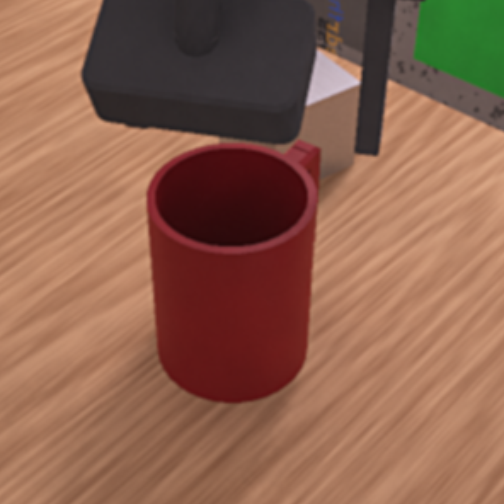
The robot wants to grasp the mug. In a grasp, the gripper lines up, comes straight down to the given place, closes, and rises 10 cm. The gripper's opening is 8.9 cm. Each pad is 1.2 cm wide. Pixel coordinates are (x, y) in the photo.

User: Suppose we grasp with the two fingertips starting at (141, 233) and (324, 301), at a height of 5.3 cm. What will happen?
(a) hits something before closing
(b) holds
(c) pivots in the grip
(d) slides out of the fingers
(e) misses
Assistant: b
